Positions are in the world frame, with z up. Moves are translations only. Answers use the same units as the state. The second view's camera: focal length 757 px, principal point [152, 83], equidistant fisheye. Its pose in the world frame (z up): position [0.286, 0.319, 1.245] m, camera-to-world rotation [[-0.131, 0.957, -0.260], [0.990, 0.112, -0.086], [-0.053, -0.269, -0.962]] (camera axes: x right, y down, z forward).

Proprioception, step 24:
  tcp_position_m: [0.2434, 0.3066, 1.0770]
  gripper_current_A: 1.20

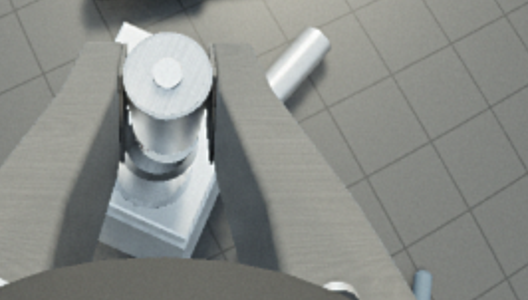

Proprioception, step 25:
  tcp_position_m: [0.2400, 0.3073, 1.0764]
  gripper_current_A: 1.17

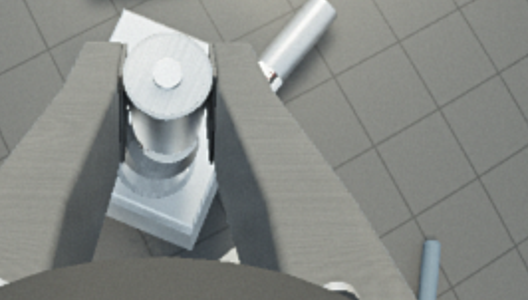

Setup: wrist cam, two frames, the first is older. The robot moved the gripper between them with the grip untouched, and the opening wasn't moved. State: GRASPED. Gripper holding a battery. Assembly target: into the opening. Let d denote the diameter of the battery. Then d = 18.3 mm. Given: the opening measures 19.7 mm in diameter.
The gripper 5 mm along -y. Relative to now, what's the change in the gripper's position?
[0.0000, -0.0050, 0.0000]
